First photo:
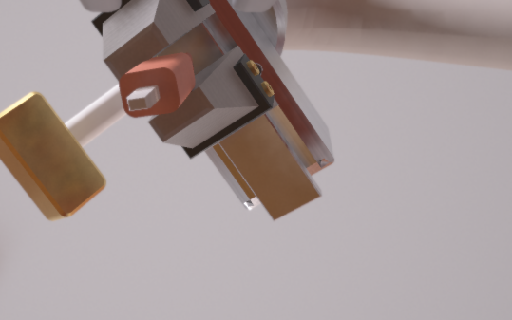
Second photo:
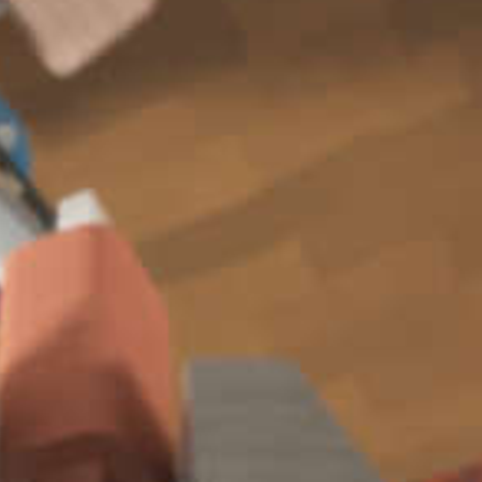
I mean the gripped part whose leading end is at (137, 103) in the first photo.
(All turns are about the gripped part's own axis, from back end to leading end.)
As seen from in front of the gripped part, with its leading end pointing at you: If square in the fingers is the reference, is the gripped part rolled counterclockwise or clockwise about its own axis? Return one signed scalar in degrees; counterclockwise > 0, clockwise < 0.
-26
